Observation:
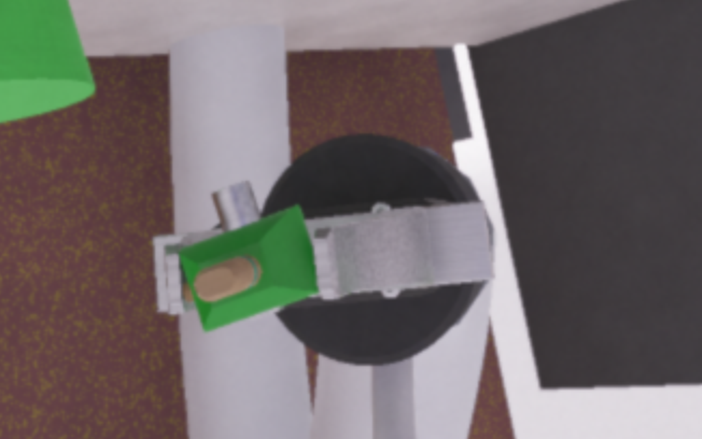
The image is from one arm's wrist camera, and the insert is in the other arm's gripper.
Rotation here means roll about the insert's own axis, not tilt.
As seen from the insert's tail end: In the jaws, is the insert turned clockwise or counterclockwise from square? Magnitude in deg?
13° clockwise

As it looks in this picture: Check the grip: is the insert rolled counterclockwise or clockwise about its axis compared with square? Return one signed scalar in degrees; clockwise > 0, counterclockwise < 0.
-13

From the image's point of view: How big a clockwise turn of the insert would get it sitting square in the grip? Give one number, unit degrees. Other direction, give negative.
13
